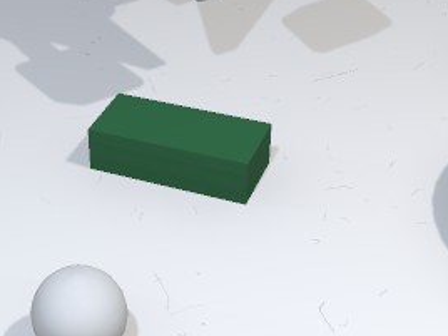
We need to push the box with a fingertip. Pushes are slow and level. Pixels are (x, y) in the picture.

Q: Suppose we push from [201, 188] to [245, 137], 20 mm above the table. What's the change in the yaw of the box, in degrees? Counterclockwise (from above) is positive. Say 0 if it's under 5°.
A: 35
